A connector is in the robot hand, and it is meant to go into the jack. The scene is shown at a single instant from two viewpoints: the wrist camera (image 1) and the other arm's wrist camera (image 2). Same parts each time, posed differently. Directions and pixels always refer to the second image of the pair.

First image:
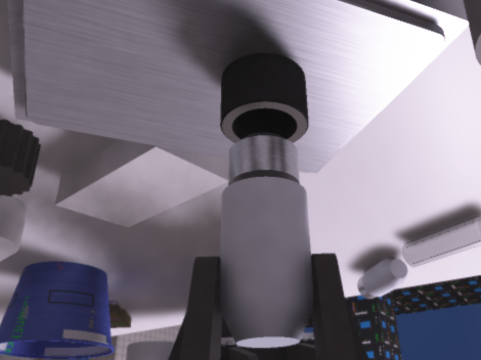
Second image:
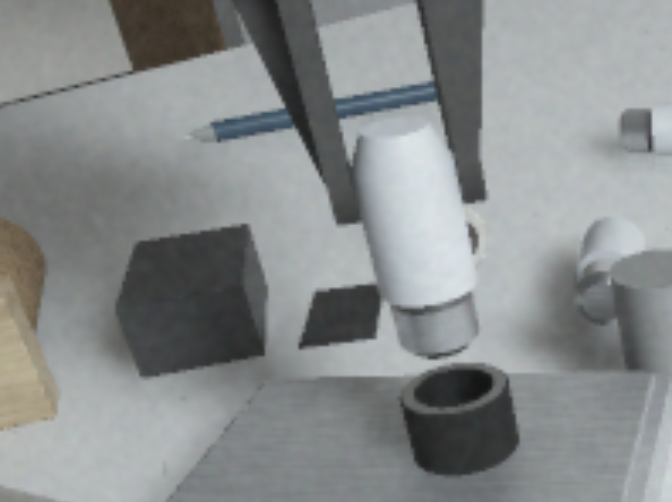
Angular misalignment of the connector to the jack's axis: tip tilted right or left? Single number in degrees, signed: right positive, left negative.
0
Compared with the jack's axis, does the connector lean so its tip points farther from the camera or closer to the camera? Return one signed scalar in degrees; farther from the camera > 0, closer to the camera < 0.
0
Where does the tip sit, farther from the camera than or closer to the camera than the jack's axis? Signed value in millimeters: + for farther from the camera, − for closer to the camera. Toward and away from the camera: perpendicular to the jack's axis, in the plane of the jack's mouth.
4.3

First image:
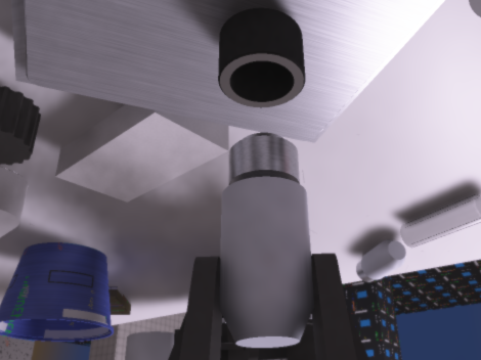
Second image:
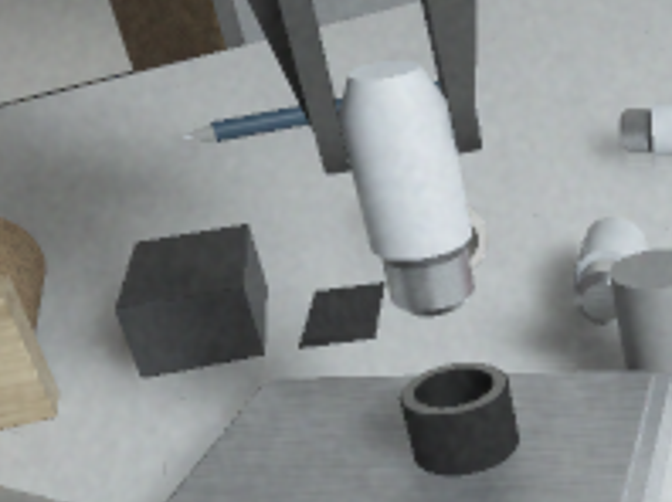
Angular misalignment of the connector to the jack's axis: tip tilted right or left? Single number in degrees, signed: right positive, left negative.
0
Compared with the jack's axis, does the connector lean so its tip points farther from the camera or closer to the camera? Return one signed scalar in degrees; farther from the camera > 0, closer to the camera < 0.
0
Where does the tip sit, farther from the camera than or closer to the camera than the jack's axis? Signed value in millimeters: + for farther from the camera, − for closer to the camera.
0.0

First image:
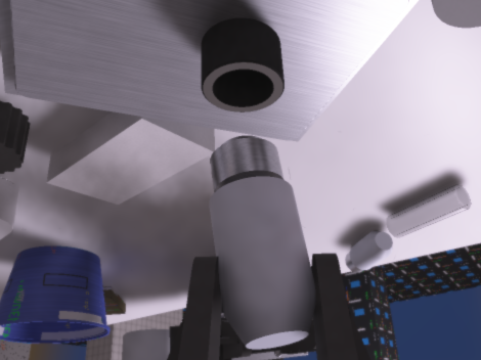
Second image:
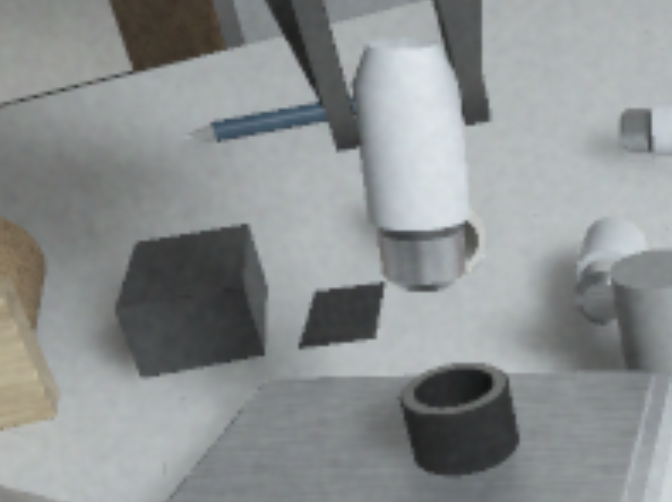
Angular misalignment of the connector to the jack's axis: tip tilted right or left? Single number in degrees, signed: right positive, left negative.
-6
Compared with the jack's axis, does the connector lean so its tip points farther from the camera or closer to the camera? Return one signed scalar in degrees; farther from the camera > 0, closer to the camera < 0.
-3
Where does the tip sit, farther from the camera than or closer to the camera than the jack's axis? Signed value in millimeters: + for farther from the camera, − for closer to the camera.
5.2

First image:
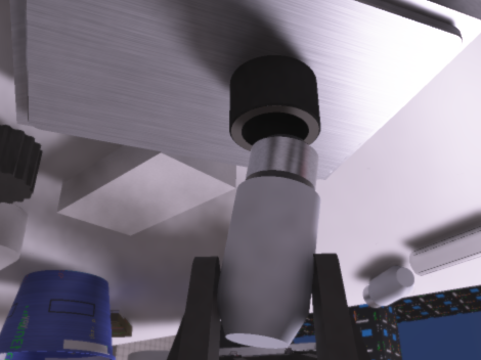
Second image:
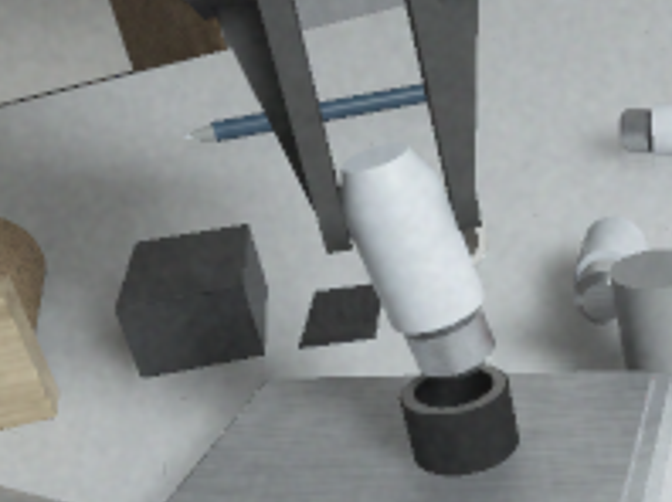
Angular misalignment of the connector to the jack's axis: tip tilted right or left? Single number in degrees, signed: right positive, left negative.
9
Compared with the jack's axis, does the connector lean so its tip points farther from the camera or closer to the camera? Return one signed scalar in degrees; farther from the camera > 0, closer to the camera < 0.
0
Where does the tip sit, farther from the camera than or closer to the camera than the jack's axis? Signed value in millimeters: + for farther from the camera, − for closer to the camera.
0.3
